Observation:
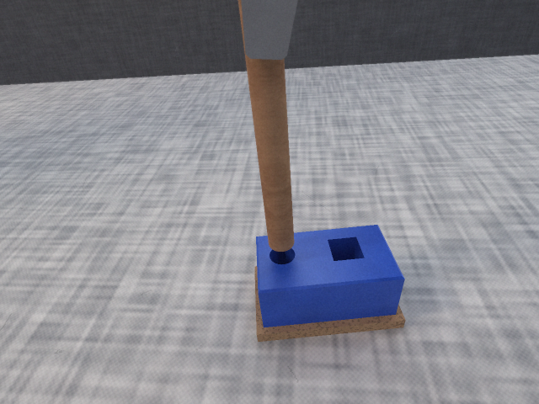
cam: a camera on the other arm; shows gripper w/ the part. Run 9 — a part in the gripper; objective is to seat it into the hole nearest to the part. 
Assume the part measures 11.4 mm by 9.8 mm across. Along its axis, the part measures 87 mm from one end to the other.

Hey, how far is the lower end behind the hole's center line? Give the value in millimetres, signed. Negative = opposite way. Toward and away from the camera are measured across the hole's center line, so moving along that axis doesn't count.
0.1
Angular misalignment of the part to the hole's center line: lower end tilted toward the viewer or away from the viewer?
Away
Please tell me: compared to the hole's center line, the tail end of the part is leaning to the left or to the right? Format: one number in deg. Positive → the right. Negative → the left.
0
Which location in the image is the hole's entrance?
(282, 254)
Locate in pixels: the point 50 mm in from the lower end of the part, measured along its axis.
(270, 120)
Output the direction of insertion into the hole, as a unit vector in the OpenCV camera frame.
[0.08, 0.80, 0.60]
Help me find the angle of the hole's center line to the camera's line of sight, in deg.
44 deg
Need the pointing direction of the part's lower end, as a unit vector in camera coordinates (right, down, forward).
[0.09, 0.78, 0.62]
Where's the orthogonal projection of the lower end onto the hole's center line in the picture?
(281, 242)
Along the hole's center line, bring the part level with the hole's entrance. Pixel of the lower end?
(282, 254)
